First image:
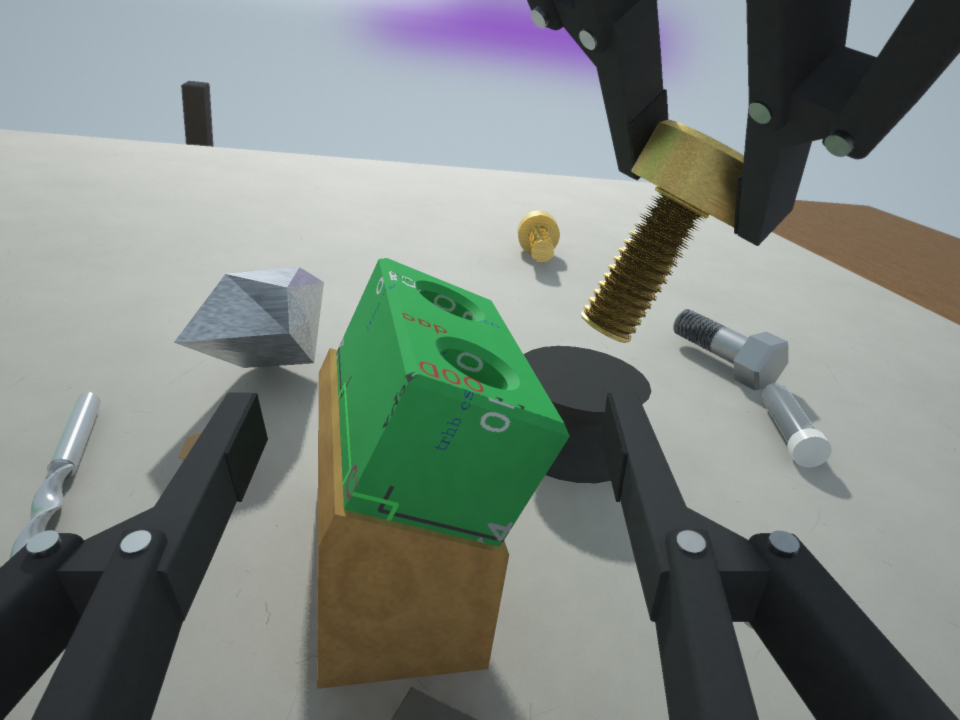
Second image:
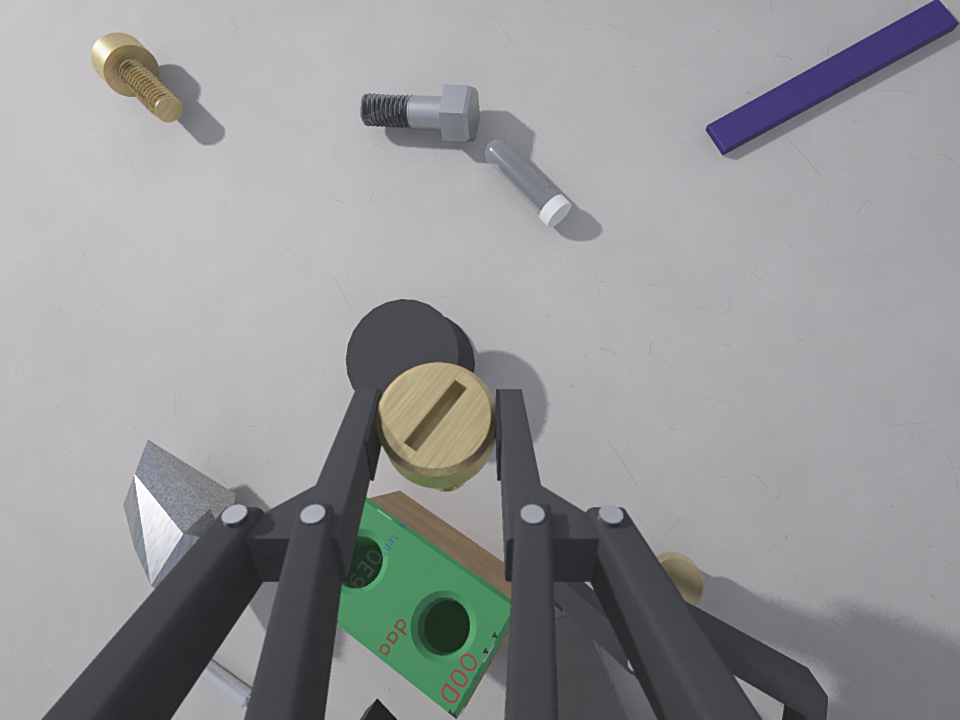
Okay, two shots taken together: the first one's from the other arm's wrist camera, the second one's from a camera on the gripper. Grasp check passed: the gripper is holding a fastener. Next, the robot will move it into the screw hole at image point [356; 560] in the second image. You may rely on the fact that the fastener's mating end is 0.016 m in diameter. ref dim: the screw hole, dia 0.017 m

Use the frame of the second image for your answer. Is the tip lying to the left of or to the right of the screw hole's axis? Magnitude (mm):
30.2 mm right
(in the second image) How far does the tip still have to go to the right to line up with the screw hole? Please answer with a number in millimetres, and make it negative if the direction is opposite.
-30.2
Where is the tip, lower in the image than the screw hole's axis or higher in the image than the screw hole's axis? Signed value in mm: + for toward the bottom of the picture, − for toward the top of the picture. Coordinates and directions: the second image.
-27.9
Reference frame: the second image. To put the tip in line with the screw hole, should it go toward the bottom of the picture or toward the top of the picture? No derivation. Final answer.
down
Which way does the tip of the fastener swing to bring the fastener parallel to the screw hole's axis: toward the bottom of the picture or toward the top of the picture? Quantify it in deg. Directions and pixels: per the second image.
0 deg
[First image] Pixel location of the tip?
(604, 328)
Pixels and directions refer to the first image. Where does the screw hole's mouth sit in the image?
(450, 300)
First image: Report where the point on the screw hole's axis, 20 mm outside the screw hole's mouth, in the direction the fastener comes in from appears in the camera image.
(483, 234)
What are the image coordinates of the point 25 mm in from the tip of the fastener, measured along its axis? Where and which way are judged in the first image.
(653, 247)
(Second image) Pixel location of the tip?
(446, 469)
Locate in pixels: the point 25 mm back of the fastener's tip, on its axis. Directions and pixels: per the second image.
(442, 447)
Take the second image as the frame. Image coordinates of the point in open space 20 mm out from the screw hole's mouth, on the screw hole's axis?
(342, 553)
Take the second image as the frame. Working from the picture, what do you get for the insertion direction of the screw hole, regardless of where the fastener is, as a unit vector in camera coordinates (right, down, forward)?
[0.00, 0.44, 0.90]
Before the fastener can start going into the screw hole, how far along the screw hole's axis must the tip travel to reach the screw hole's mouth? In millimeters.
11.8 mm
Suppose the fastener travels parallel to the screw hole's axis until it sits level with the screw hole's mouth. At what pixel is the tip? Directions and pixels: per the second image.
(448, 478)
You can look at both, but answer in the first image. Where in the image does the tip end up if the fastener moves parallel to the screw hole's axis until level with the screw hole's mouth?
(582, 363)
